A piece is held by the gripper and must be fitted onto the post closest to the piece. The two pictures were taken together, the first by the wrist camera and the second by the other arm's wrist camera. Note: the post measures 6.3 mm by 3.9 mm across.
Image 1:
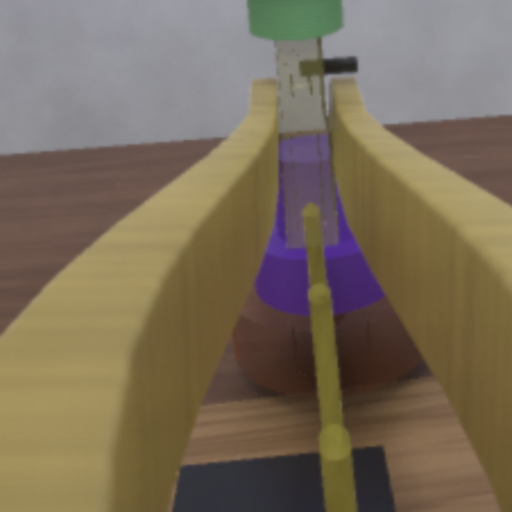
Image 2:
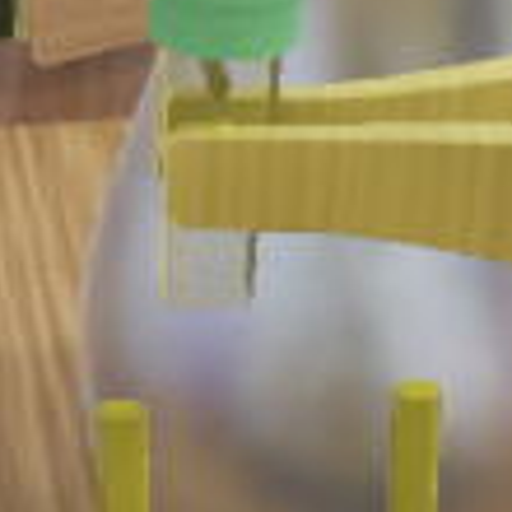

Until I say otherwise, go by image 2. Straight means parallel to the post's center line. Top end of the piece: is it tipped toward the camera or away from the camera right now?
away
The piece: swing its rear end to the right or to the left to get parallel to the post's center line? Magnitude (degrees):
4° left
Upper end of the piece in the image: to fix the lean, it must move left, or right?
left
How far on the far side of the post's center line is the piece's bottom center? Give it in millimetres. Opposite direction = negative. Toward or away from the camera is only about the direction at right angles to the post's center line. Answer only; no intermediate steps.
0.5
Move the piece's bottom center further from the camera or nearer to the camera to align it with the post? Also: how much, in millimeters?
0.5 mm nearer
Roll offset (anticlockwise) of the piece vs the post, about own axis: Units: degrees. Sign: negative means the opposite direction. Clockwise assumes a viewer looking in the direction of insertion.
1
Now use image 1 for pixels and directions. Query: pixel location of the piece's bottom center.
(311, 231)
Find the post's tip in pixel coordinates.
(319, 289)
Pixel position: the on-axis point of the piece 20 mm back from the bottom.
(302, 110)
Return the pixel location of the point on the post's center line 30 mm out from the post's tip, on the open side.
(301, 121)
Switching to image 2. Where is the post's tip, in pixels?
(120, 404)
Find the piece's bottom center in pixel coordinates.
(205, 295)
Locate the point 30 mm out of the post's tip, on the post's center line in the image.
(110, 189)
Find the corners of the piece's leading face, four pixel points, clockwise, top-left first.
(159, 279), (243, 279), (252, 311), (166, 311)
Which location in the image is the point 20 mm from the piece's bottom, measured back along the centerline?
(216, 143)
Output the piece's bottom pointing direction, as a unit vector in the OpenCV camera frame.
[-0.09, 0.80, 0.59]
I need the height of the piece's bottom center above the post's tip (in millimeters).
15.1
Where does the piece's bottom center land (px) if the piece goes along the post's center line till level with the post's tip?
(207, 399)
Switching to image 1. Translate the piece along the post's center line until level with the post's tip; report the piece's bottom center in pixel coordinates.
(320, 322)
